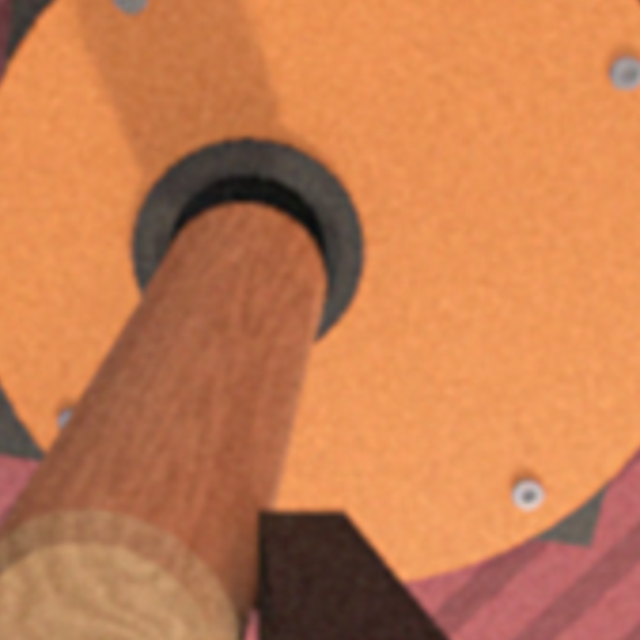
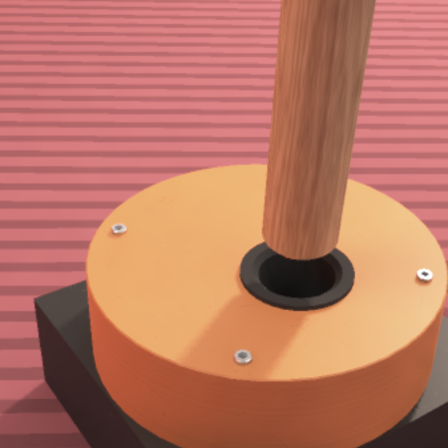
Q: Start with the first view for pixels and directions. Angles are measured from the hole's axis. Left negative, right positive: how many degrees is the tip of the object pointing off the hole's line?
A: 5°

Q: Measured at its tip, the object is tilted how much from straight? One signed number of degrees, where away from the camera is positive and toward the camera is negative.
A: +2°

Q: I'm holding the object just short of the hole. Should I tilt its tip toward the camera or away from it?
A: Toward the camera.

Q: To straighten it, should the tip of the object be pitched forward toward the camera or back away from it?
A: The tip should be pitched forward toward the camera.
